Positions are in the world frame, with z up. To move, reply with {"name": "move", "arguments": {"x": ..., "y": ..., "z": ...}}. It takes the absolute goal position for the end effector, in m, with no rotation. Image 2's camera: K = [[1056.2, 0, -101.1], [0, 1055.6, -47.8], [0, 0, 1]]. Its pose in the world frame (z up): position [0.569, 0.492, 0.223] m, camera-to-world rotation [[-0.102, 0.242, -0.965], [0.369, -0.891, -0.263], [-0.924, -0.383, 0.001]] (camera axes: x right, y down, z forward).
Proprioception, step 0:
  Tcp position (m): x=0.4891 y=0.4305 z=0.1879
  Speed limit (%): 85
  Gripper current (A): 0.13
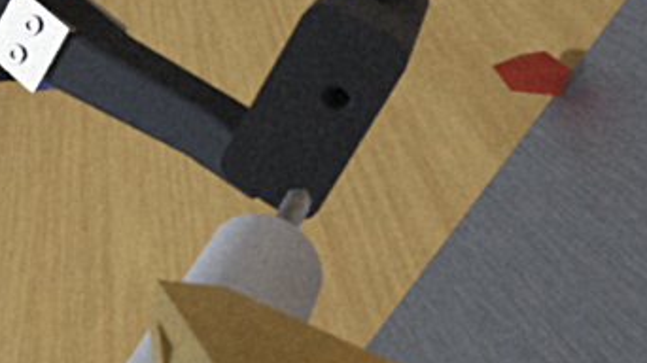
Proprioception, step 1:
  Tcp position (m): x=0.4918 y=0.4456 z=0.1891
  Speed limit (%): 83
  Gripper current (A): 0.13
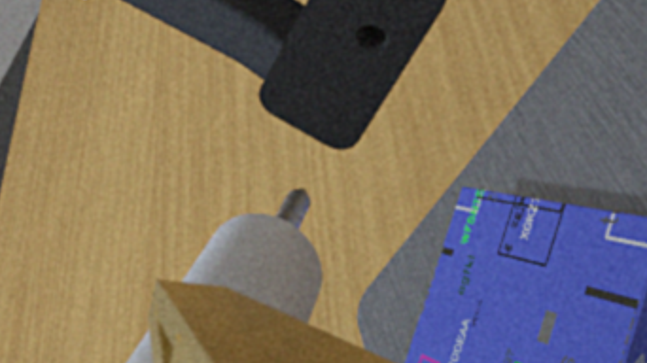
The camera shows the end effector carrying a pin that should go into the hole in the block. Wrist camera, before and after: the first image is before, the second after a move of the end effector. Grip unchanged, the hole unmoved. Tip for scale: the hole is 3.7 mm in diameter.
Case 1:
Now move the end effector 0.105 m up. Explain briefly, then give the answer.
Now at x=0.4918 y=0.4456 z=0.1891
Move by x=0.0000 y=0.0000 z=0.1050
x: 0.4918 + 0.0000 = 0.4918
y: 0.4456 + 0.0000 = 0.4456
z: 0.1891 + 0.1050 = 0.2941
So: {"name": "move", "arguments": {"x": 0.4918, "y": 0.4456, "z": 0.2941}}
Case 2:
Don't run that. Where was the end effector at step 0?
x=0.4891 y=0.4305 z=0.1879
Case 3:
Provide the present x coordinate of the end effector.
0.4918 m
